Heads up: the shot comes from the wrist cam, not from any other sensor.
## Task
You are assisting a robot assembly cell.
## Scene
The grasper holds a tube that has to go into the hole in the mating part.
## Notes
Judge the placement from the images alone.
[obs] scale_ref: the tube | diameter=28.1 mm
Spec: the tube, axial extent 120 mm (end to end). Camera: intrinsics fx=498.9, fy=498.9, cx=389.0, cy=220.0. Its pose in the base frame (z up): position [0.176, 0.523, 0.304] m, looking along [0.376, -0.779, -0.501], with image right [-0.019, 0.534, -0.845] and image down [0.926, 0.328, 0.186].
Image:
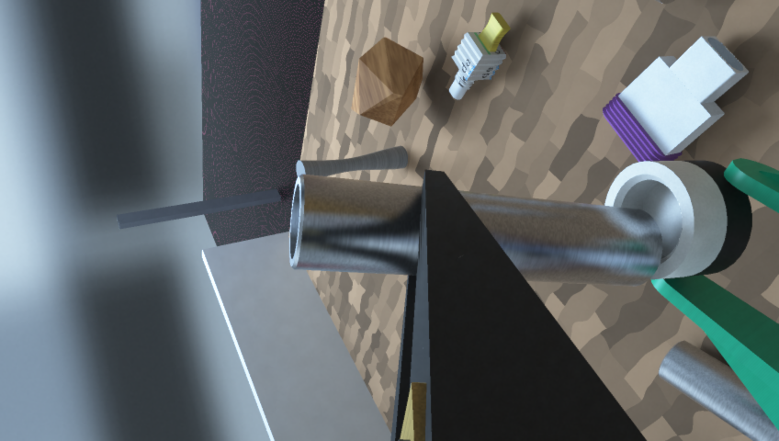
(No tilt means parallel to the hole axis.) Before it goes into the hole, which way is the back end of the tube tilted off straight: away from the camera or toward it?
The back end is tilted 2° toward the camera.
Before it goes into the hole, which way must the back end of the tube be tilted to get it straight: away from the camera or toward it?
The back end must be tilted 2° away from the camera.
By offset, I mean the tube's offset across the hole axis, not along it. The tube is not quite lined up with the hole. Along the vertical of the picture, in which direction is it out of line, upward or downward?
Downward
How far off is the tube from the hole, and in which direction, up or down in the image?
9.3 mm down
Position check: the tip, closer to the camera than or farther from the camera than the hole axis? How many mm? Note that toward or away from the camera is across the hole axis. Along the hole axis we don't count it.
farther, 4.7 mm
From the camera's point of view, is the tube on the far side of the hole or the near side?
The far side
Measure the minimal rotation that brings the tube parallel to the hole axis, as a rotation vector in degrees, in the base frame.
[-2, 7, 2]
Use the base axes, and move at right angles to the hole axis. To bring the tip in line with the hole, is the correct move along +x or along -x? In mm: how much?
-x, 10.4 mm
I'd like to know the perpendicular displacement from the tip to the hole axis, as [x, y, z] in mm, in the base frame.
[-10.4, 0.3, -0.3]
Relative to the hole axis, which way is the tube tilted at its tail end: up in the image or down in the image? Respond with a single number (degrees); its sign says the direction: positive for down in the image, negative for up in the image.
-7
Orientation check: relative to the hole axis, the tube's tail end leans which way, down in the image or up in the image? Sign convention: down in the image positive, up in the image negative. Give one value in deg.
-7
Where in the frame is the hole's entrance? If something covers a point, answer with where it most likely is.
x=643, y=220
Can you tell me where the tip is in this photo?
x=631, y=247
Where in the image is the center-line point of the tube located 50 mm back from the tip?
x=508, y=237
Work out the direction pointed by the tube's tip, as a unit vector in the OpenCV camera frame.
[0.96, 0.08, 0.28]
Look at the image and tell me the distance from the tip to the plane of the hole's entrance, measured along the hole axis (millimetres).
2.4 mm
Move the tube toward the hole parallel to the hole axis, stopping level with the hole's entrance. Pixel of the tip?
x=636, y=246
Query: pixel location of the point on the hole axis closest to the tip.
x=638, y=220
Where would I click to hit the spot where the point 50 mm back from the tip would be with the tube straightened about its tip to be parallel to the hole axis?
x=506, y=256
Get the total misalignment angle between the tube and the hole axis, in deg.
7°
